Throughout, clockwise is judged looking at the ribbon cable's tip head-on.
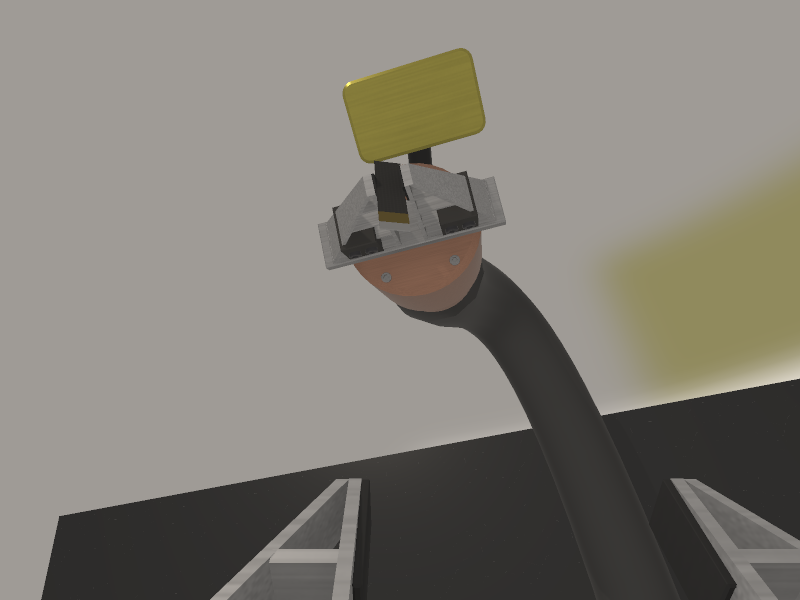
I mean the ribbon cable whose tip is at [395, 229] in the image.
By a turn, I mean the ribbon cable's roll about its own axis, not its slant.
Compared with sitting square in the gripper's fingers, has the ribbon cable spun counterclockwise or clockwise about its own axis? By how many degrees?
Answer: clockwise, 25°
